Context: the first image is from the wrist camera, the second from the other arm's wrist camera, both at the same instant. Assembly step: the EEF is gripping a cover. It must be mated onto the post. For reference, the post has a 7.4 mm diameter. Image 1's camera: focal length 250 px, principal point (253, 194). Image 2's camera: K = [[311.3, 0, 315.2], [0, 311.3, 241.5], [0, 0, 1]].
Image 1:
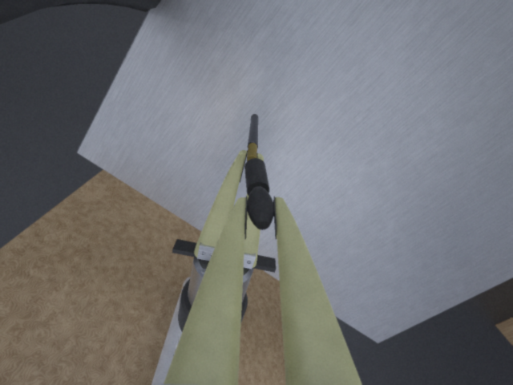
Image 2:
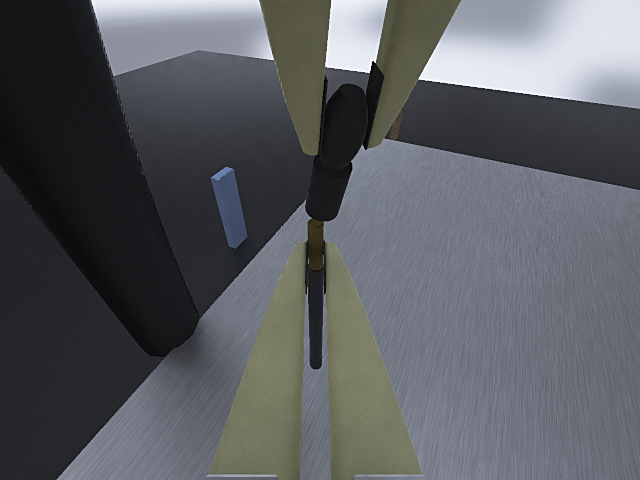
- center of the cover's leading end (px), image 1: (254, 166)
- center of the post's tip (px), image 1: (251, 160)
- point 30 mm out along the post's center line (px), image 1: (250, 178)
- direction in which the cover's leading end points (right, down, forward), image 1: [-0.08, -0.69, 0.72]
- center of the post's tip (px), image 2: (315, 221)
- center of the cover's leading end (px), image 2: (321, 208)
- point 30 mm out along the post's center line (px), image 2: (315, 160)
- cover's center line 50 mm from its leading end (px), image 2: (349, 98)
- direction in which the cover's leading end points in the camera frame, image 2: [-0.15, 0.57, 0.81]
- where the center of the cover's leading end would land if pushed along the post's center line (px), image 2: (321, 223)
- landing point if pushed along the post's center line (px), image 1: (255, 162)
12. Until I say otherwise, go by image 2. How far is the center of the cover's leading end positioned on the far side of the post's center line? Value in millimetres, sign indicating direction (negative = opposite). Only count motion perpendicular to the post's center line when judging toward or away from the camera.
-0.9
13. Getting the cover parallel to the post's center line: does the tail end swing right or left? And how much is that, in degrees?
left, 9 degrees
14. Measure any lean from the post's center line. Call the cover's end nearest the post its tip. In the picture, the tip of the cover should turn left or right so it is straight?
right
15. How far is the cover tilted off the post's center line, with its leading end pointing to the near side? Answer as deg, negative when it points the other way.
-12
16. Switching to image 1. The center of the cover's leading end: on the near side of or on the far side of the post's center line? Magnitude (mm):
far side, 1.4 mm
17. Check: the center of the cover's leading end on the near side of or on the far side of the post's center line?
far side
